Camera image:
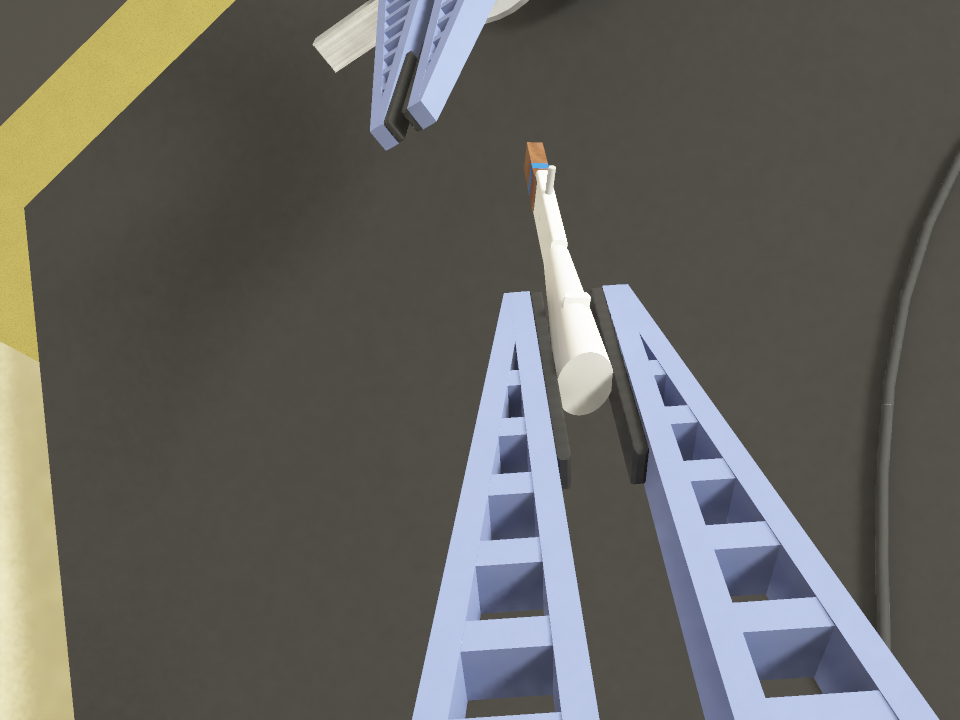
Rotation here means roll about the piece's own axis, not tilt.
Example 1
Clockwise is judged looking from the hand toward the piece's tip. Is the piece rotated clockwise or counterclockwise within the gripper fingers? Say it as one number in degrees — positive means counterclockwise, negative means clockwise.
-7
